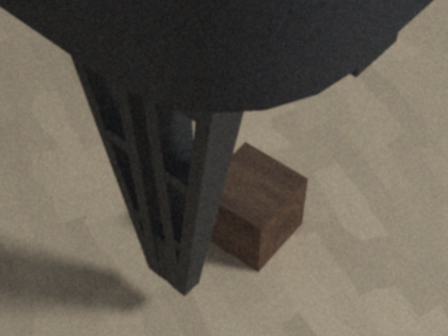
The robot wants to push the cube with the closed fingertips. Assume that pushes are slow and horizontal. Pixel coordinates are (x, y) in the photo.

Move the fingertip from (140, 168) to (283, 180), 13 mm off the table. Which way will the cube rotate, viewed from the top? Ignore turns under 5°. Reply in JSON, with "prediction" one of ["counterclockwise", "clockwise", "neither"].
{"prediction": "clockwise"}
